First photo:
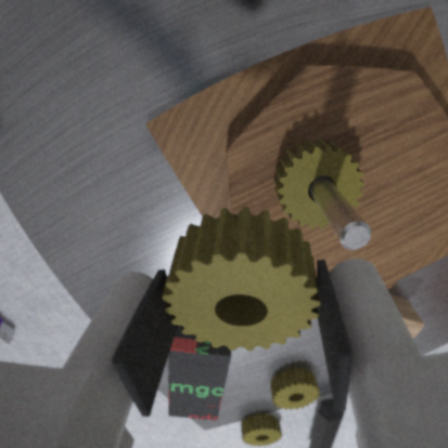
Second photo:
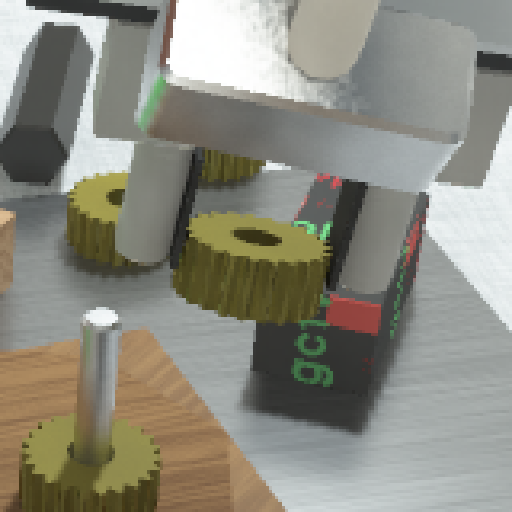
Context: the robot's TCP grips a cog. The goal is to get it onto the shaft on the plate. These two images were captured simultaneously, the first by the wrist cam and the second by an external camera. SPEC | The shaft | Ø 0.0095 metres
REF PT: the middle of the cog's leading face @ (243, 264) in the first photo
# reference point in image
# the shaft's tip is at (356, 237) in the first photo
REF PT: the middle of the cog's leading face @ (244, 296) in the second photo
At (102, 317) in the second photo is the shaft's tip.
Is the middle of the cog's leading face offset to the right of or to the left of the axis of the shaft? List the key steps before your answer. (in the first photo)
Leading end at (243, 264), shaft at (356, 237)
Gap along the axis ≈ 8.1 mm
Pushed straight on, it lands at (242, 248)
Its miss has a component of 111.6 px left
Scale that way ≈ 3.63 px/mm
Offset = 111.6 / 3.63 = 30.7 mm
Answer: left
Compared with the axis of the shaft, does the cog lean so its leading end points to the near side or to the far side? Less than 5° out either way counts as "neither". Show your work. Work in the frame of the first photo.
Leading end at (243, 264)
10 mm back along its center line: (241, 294)
If it were straight, that would be at (245, 287)
The difference has a component of 6.0 px to the far side
At about 3.63 px/mm, that's 6.0 / 3.63 = 1.7 mm
Its tail end leans asin(1.7 / 10) = 10° that way, so its leading end points to the near side
Answer: near side
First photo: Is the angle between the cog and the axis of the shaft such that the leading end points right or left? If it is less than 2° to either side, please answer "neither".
right
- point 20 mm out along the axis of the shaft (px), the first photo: (384, 277)
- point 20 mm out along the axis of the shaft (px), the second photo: (108, 245)
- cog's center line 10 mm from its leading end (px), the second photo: (252, 256)
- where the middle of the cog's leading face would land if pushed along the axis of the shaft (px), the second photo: (240, 325)
